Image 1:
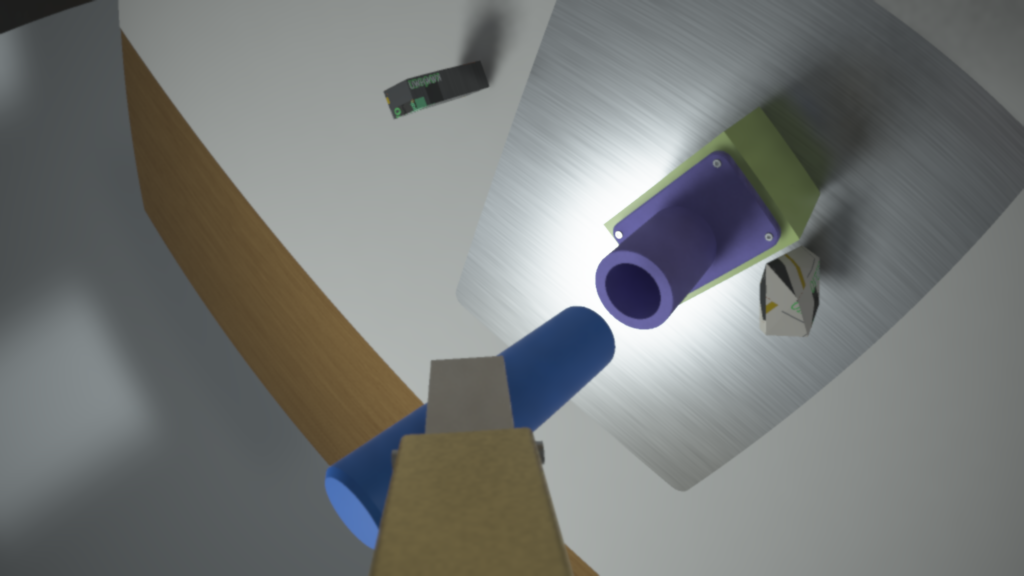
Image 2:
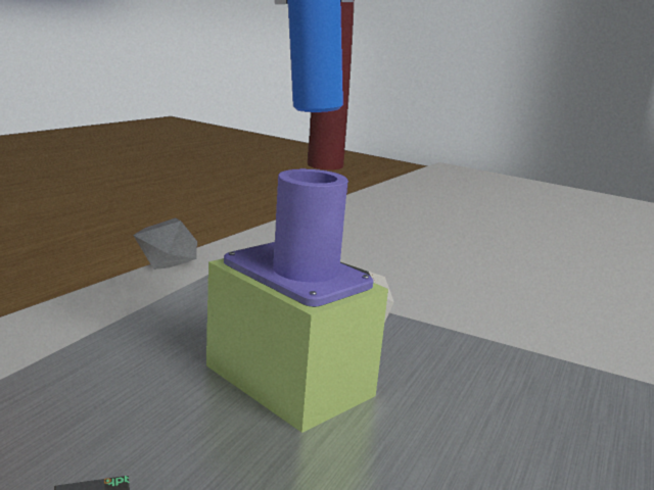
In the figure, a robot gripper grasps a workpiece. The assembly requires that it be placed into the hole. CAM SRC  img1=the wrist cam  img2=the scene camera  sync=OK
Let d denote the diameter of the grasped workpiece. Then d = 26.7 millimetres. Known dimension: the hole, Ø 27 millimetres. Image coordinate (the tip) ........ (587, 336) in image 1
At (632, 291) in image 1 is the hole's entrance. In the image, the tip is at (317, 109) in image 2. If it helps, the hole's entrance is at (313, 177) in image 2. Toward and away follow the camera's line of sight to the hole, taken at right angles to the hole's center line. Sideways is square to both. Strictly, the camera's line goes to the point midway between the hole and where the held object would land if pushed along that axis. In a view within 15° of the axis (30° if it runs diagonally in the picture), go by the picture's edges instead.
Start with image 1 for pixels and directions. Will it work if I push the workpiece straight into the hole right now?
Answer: No. Tilt the workpiece's tail end 4 degrees down in the image and 5 degrees away from the camera, pivoting on its tip. Then slide it straight in.
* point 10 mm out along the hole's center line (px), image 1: (621, 302)
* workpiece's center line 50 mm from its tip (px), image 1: (504, 401)
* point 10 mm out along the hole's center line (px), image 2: (314, 159)
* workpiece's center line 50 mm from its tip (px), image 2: (314, 9)
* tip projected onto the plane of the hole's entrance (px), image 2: (312, 177)
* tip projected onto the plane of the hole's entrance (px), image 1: (632, 291)
